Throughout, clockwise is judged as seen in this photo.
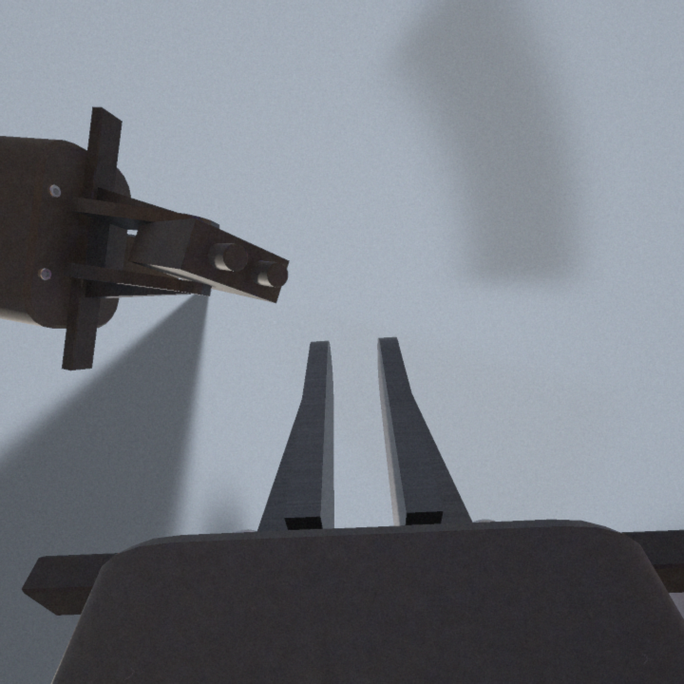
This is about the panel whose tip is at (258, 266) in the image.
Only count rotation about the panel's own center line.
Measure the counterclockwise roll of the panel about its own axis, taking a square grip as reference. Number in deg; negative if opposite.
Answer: -8
